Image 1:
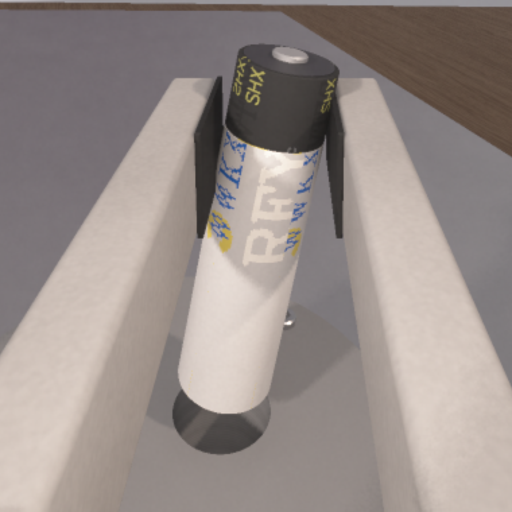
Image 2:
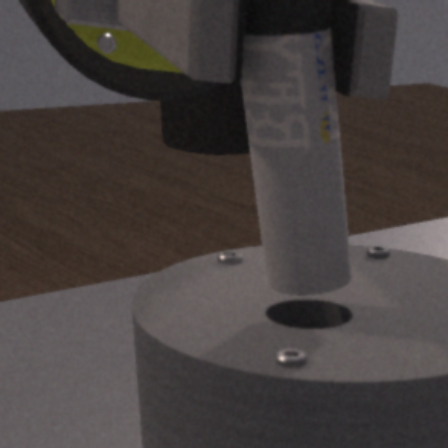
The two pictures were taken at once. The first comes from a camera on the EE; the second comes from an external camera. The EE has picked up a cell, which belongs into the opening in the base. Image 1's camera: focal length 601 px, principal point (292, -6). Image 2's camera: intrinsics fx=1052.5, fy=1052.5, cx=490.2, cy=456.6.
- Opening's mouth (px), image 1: (222, 409)
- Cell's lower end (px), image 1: (224, 374)
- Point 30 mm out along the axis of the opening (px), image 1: (232, 271)
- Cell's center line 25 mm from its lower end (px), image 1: (248, 260)
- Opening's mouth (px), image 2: (309, 313)
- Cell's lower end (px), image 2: (310, 281)
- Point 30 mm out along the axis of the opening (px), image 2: (310, 177)
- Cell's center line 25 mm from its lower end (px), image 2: (297, 166)
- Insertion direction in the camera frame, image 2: [-0.08, 0.88, 0.46]
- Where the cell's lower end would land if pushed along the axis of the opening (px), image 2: (309, 314)
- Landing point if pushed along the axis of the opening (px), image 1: (222, 408)
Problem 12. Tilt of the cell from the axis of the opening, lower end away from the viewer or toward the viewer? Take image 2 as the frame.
Away
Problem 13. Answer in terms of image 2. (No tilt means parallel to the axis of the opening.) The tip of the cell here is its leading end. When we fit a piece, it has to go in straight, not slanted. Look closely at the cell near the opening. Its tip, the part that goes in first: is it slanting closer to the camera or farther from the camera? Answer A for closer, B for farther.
B
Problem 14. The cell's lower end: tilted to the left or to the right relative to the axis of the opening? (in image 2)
Right
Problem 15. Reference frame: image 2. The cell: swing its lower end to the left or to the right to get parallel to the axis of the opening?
Left
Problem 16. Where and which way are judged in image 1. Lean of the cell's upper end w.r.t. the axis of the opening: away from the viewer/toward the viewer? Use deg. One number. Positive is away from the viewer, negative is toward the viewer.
0
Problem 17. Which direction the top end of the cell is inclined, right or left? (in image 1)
It is inclined to the right.
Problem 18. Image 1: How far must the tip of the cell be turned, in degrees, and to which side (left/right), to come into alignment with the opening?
6 degrees, right
